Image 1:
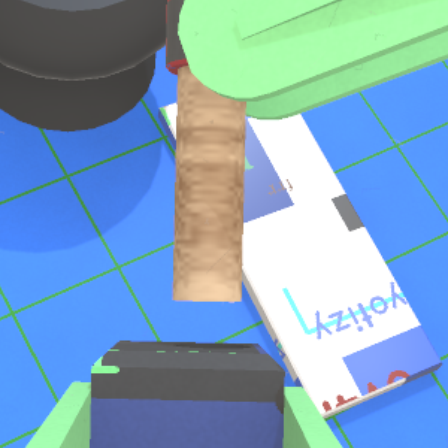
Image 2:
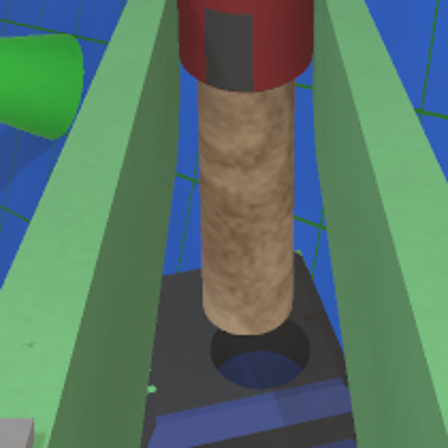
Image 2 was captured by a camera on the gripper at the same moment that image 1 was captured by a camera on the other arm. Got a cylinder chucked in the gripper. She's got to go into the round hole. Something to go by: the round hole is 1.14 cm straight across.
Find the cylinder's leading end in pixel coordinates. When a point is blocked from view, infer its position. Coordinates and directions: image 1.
[206, 300]
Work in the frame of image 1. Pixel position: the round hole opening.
[212, 345]
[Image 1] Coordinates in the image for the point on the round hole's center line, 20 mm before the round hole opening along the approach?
[215, 208]
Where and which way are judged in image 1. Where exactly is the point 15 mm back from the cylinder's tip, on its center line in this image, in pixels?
[209, 197]
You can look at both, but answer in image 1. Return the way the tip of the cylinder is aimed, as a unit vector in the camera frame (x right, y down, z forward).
[-0.02, 1.00, 0.02]
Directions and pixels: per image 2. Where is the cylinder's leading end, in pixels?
[247, 301]
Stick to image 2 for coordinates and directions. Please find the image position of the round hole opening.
[260, 349]
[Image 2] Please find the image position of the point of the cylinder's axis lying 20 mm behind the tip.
[246, 158]
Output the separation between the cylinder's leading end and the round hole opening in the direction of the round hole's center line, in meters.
0.007 m
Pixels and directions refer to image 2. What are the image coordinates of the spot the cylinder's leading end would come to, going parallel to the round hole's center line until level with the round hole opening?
[248, 344]
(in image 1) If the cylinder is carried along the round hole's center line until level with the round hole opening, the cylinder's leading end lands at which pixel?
[205, 346]
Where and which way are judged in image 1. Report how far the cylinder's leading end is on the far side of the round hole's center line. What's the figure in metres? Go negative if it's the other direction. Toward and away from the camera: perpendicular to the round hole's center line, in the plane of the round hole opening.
-0.001
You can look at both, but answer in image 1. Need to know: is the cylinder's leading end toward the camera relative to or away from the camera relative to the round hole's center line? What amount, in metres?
Toward, 0.001 m
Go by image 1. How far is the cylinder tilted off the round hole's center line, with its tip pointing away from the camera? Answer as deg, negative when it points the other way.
0
